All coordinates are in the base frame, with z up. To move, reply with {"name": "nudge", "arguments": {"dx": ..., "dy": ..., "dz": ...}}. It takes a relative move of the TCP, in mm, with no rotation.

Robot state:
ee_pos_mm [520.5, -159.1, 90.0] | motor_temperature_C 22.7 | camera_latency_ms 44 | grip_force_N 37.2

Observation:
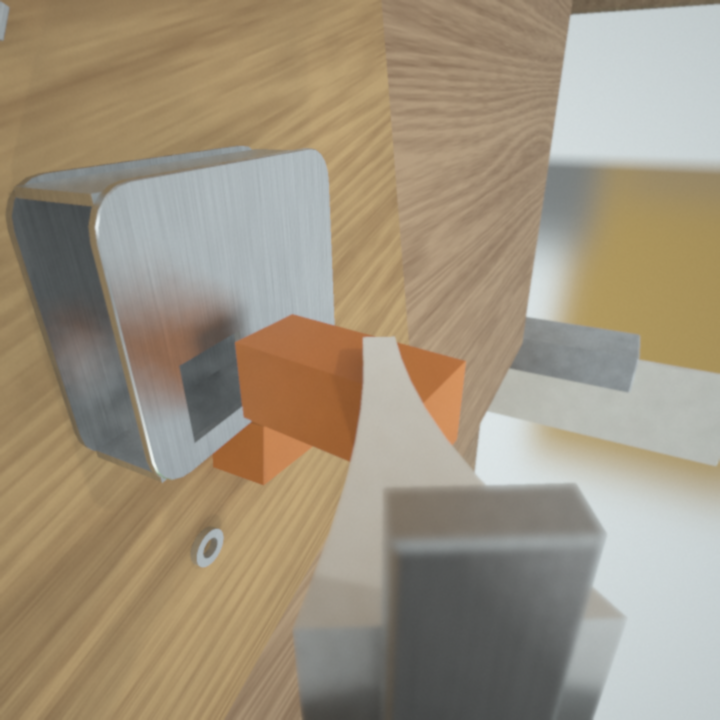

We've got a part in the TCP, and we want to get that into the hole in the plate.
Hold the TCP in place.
{"name": "nudge", "arguments": {"dx": 0.0, "dy": 0.0, "dz": 0.0}}
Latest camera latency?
44 ms
